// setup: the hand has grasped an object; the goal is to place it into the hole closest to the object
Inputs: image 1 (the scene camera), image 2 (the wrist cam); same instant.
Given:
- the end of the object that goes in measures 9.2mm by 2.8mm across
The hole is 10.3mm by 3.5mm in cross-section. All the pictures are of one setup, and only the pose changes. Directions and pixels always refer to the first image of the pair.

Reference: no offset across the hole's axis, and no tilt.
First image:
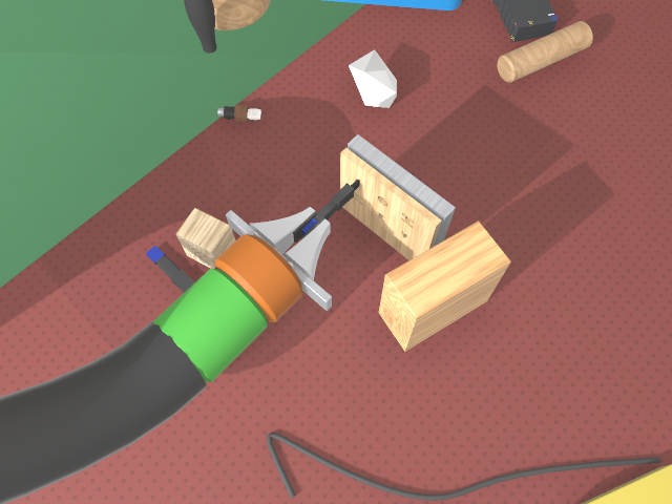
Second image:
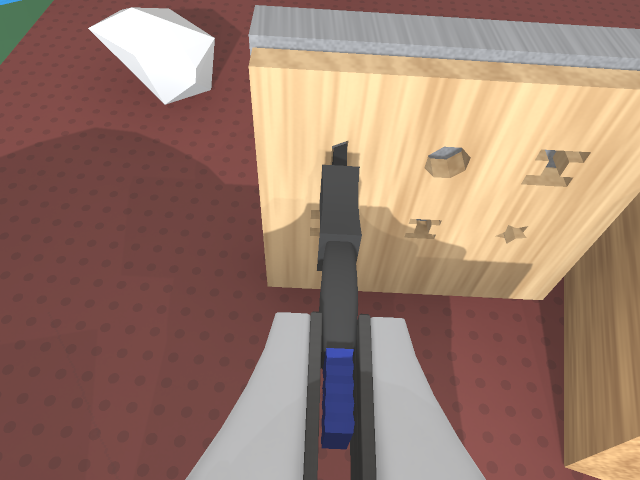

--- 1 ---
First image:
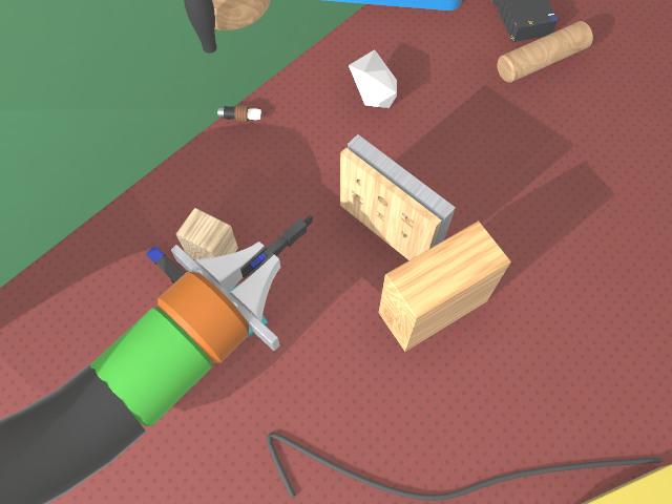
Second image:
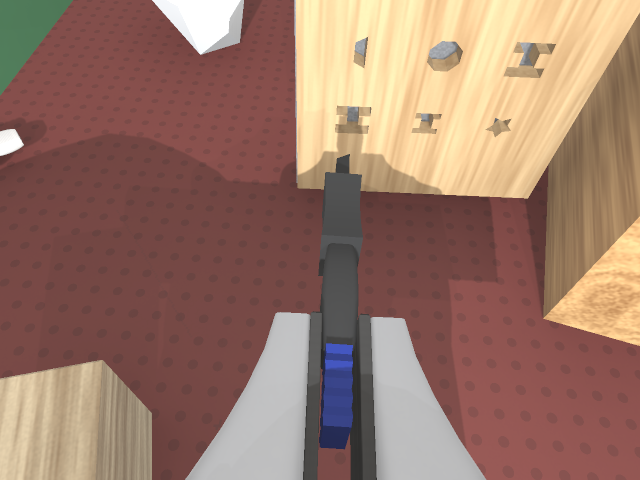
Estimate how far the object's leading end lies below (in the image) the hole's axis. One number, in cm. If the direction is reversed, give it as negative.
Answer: -0.50

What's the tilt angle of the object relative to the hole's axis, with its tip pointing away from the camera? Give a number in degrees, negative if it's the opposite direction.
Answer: +4.0

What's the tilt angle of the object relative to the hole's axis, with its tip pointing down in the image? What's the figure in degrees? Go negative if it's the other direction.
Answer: +2.8
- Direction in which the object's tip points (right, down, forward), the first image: [0.69, -0.62, 0.38]
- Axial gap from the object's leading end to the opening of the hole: 4.78 cm

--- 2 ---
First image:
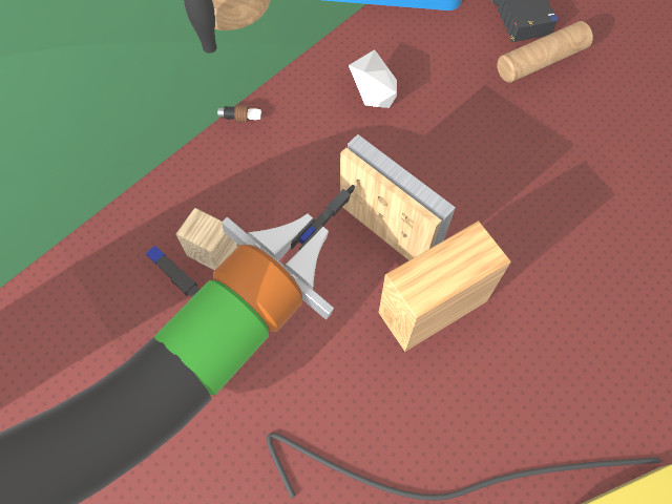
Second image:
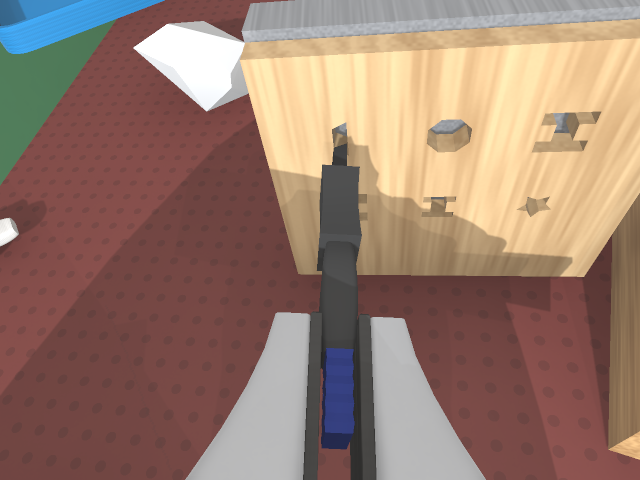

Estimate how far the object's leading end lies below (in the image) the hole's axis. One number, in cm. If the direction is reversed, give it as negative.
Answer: 0.00

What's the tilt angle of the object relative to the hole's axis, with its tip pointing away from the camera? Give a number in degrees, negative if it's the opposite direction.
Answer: +1.0

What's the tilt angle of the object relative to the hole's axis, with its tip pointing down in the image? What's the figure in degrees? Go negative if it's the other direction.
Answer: -2.6
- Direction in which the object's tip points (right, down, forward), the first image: [0.64, -0.70, 0.32]
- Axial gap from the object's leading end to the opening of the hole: 0.60 cm
